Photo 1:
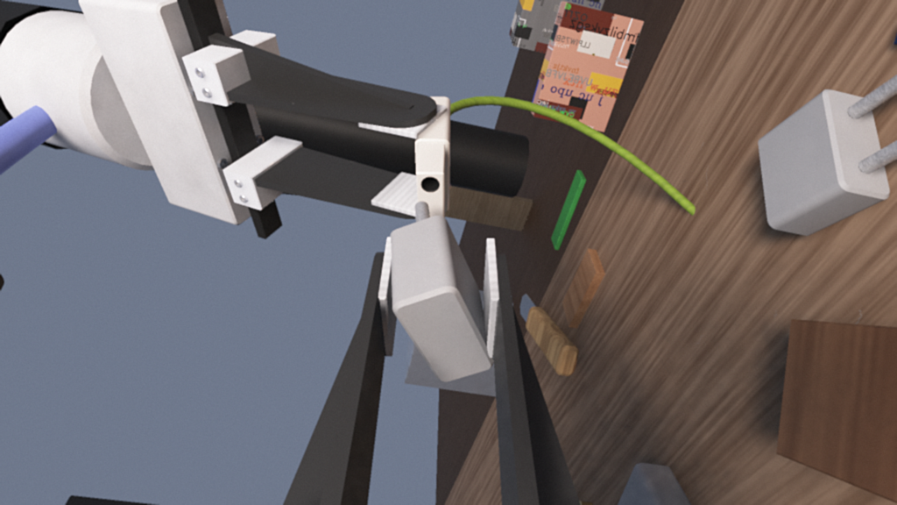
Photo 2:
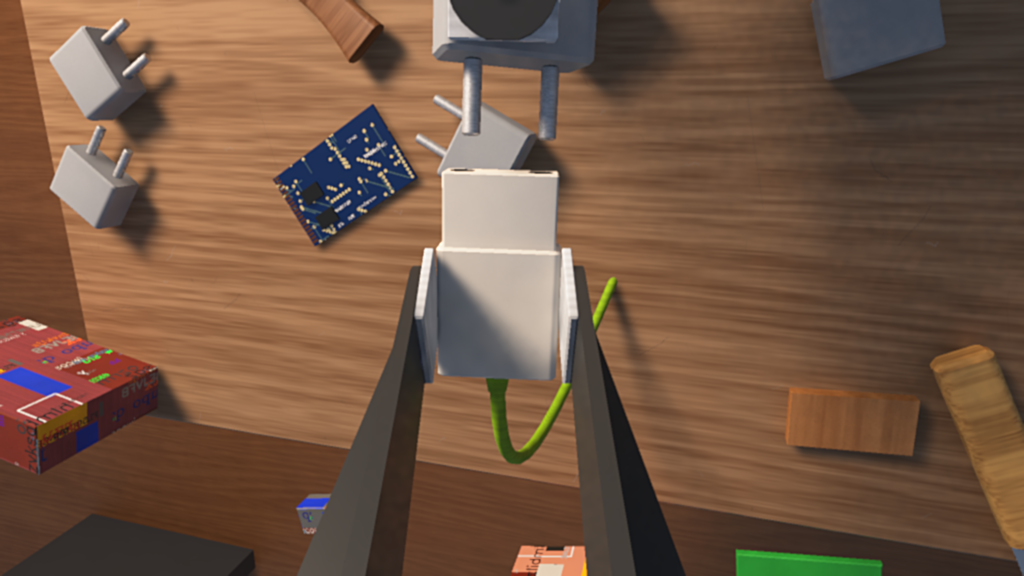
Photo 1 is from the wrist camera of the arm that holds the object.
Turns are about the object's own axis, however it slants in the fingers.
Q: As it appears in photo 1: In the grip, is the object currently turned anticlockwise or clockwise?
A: Anticlockwise
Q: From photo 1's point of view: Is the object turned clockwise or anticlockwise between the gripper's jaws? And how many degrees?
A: Anticlockwise, 19.8°
